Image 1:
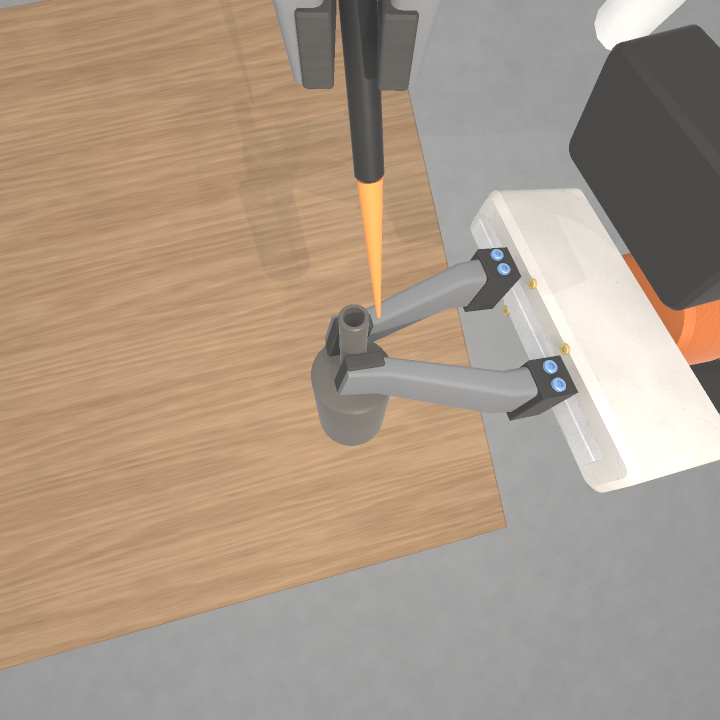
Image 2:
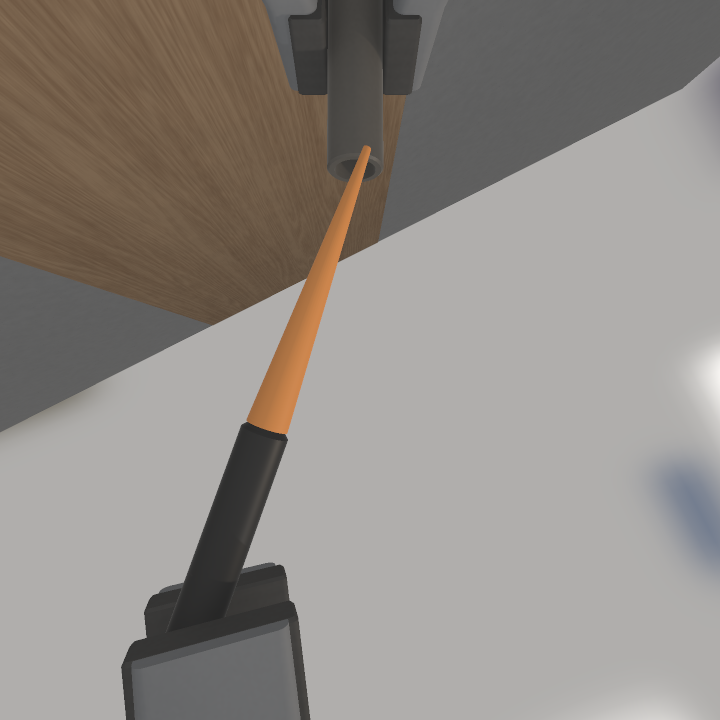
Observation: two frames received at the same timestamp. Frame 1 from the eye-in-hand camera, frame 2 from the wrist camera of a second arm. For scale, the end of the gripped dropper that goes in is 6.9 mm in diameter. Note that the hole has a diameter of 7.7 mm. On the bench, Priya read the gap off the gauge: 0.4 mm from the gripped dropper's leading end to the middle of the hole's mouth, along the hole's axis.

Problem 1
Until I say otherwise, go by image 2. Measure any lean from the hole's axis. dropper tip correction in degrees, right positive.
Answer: -19

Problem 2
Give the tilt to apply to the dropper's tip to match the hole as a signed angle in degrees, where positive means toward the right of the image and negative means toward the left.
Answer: -19°

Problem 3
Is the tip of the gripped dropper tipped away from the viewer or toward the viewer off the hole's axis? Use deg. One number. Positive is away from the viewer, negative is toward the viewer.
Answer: -1

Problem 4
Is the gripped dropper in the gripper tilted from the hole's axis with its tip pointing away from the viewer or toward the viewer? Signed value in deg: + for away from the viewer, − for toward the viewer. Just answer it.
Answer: -1

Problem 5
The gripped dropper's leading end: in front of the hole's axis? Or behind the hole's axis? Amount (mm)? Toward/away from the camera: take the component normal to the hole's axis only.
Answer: 8.2 mm in front
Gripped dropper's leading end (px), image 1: [378, 316]
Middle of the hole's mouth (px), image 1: [354, 317]
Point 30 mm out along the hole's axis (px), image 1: [355, 265]
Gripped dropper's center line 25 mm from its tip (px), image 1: [374, 255]
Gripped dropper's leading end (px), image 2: [367, 147]
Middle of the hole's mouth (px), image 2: [355, 170]
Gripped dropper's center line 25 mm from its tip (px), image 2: [317, 285]
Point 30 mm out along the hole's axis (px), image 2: [355, 328]
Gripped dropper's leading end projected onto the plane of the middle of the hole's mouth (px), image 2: [367, 145]
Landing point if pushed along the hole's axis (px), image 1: [378, 317]

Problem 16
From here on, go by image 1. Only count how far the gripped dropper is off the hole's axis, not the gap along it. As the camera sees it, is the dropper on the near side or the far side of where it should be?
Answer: the far side

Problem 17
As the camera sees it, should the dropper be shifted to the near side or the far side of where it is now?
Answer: the near side
